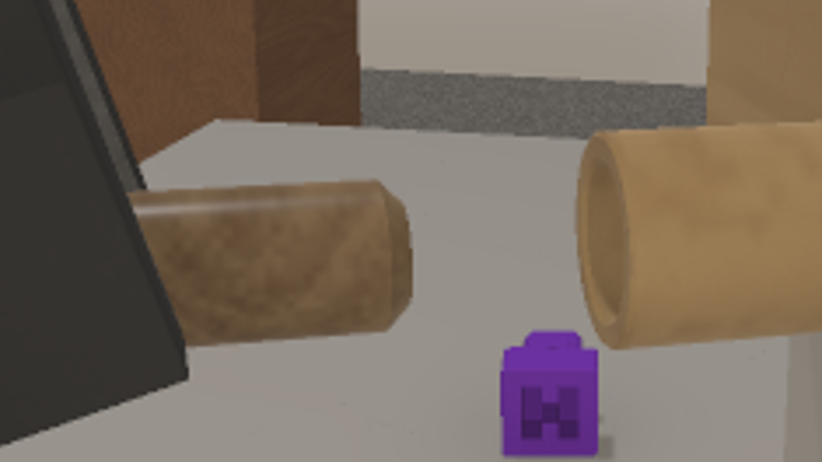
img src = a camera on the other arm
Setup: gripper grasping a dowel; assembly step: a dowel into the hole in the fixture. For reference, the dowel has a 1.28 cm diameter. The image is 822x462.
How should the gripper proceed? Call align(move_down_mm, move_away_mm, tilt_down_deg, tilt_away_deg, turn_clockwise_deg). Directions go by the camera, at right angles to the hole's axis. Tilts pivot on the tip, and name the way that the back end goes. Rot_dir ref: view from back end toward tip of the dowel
align(0.0, 0.0, 0, 0, 0)

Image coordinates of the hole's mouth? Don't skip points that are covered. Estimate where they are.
(601,241)

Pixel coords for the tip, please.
(404,254)

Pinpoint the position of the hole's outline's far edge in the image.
(582,242)

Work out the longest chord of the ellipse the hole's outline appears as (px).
159 px

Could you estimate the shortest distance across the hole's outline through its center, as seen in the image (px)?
40 px

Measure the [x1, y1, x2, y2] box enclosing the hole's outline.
[581, 161, 623, 320]

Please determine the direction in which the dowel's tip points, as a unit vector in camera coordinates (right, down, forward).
[0.94, -0.07, 0.32]

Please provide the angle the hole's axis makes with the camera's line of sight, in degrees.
75.5°

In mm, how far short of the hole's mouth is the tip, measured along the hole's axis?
17.1 mm

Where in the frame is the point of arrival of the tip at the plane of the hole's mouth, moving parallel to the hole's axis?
(601,241)

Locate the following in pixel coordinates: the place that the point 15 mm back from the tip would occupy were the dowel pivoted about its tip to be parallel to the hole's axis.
(219,266)
